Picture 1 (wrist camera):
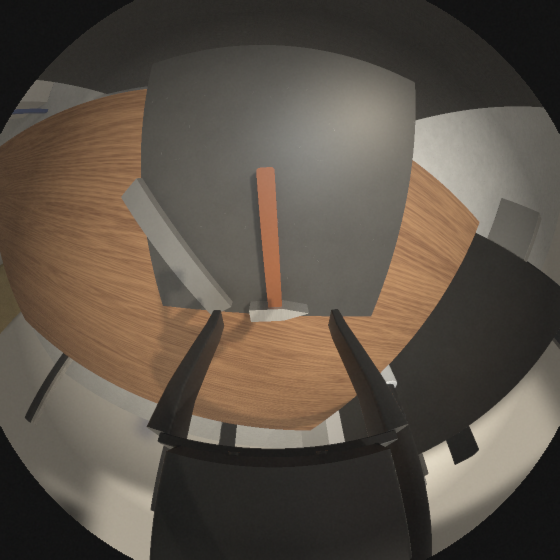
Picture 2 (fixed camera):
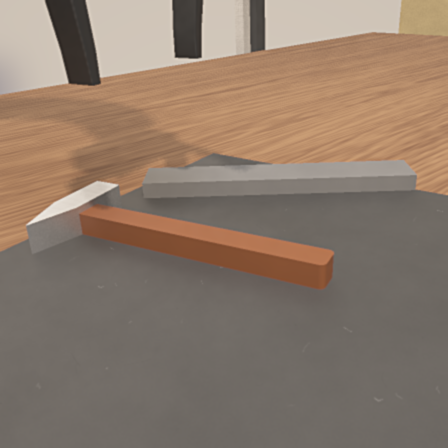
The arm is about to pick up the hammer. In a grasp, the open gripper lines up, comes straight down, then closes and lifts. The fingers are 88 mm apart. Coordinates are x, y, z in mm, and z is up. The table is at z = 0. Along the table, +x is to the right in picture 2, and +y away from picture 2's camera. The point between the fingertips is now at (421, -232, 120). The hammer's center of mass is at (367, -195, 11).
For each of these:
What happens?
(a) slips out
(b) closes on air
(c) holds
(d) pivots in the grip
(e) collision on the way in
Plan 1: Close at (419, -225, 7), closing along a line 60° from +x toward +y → c
